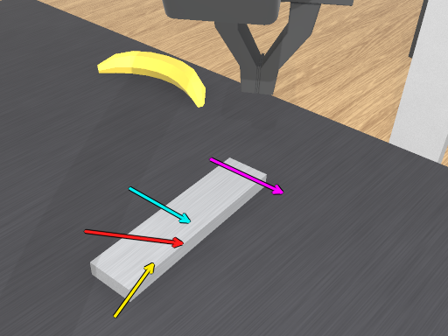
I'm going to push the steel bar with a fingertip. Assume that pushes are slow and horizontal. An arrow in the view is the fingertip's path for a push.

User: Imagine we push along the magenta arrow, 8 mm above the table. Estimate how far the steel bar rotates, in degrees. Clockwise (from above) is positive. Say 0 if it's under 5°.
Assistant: 34

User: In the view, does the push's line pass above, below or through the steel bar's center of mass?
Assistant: Above it

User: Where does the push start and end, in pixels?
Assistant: From (211, 159) to (281, 192)
